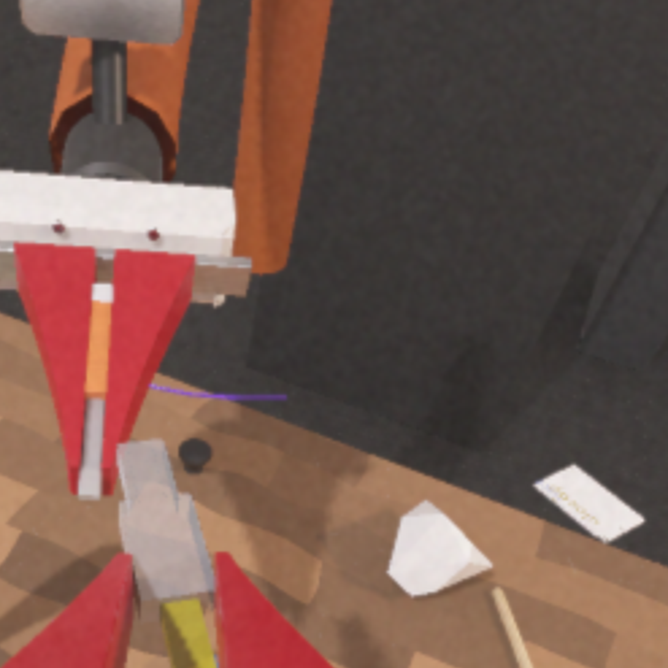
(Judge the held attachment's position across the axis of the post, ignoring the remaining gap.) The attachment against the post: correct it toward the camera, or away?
away

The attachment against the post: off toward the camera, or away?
toward the camera

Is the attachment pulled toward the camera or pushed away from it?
pulled

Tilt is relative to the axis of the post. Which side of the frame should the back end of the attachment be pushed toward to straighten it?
Left

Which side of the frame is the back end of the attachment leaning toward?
Right

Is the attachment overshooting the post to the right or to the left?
right

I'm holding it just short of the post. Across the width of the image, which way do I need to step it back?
To the left.
